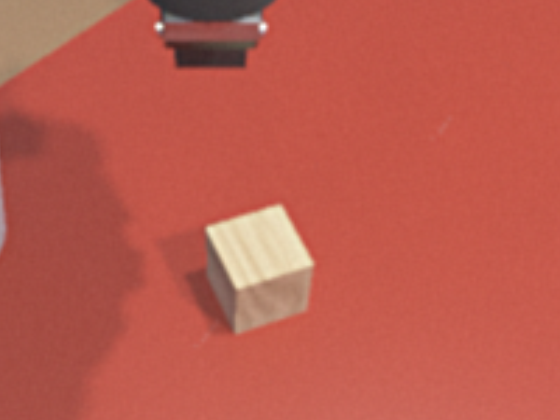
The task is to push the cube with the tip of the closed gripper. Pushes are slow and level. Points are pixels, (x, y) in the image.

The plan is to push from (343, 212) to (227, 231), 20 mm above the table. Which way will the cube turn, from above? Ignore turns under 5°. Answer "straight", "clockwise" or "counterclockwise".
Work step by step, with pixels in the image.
In the image, it goes mostly left.
The center of mass is at (257, 270). Projected to the push's height, it's at (258, 263).
The push's line passes above the center of mass.
Pushing left, above the center of mass, turns it counterclockwise.
Answer: counterclockwise
